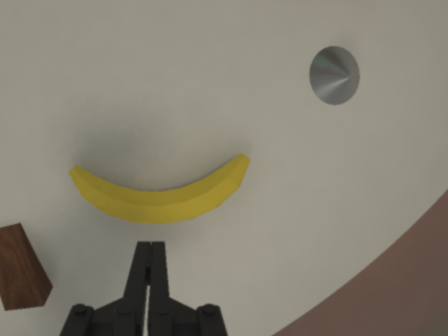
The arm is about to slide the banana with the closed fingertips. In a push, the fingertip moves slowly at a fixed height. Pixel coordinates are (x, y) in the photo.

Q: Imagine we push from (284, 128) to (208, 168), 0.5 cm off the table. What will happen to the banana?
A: It slides along with almost no turn.
